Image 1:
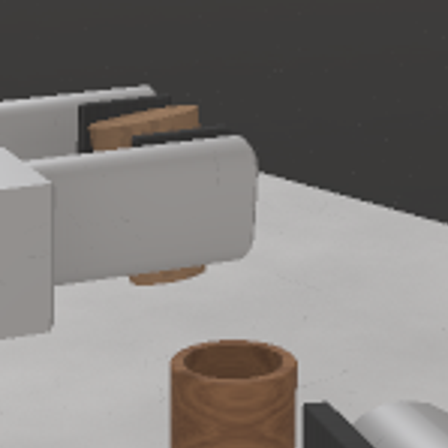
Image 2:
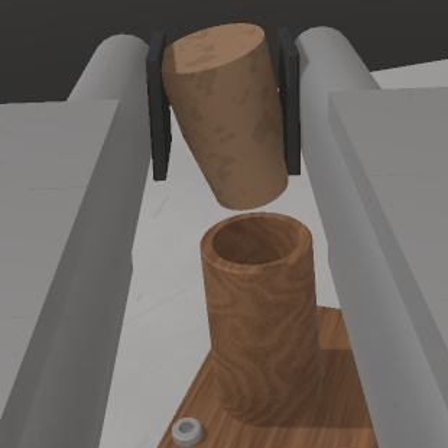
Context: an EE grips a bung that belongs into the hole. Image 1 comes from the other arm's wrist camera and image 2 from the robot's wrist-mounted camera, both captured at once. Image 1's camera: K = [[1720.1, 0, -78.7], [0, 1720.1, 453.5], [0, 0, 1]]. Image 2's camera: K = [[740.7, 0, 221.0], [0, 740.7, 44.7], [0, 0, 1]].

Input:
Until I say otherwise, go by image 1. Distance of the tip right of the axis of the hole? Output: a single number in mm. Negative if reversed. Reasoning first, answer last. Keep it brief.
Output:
Tip at (168, 275), hole at (233, 361)
Gap along the axis ≈ 19.8 mm
Pushed straight in, it lands at (168, 373)
Its miss has a component of 64.4 px left
Scale that way ≈ 5.19 px/mm
Offset = 64.4 / 5.19 = 12.4 mm
Answer: -12.4

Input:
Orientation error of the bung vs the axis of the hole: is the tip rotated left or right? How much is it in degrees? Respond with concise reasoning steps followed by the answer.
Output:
Tip at (168, 275)
30 mm back along its center line: (142, 118)
If it were straight, that would be at (167, 118)
The difference has a component of 24.7 px left
At about 5.49 px/mm, that's 24.7 / 5.49 = 4.5 mm
Its top leans asin(4.5 / 30) = 9° that way, so its tip points right
Answer: 9° right

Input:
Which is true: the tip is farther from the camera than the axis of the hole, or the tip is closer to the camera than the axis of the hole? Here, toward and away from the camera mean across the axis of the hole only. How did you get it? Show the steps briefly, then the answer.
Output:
Image 1: tip at (168, 275), hole at (233, 361)
Image 2: tip at (252, 187), hole at (255, 239)
Let g be the gap along the axis, d the offset away from image 1's camera, and s the offset to the right in image 1
s ≈ -12.4 mm
In image 1 it looks 16.1 mm out along the axis: 0.93 g + 0.36 d + 0.01 s = 16.1
In image 2 it looks 0.2 mm across the axis (right is positive): -0.9 d + 0.44 s = 0.2
Solving: g = 19.9 mm, d = -6.3 mm
Answer: Closer

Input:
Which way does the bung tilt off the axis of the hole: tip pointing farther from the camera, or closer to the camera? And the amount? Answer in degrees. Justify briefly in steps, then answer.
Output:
If it were straight, the bung would be seen about 72° from end-on
It's seen about 79° from end-on
Its top leans 79 - 72 = 7° farther from the camera, so its tip points closer to the camera
Answer: 7° closer
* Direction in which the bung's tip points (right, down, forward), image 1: [0.19, 0.95, 0.26]
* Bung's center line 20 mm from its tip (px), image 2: (224, 97)
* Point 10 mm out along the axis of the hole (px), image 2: (252, 198)
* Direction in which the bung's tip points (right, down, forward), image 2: [0.27, 0.90, 0.35]
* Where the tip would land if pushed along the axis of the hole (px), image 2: (260, 276)

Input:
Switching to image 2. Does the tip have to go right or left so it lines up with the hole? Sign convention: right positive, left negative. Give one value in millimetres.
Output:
-0.2
